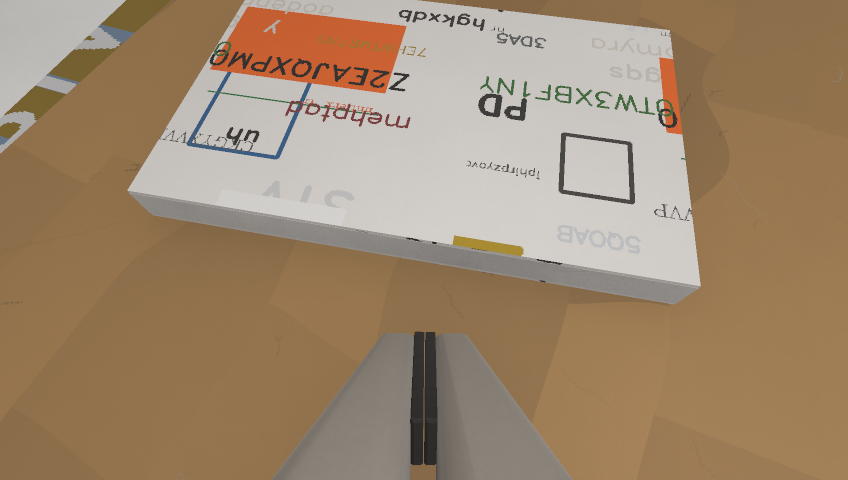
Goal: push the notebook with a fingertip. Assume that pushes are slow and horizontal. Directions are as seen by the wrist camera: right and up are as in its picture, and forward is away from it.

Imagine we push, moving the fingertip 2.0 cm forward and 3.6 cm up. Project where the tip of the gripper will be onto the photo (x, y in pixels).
(425, 186)

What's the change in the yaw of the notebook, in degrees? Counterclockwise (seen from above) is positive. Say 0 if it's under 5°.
0
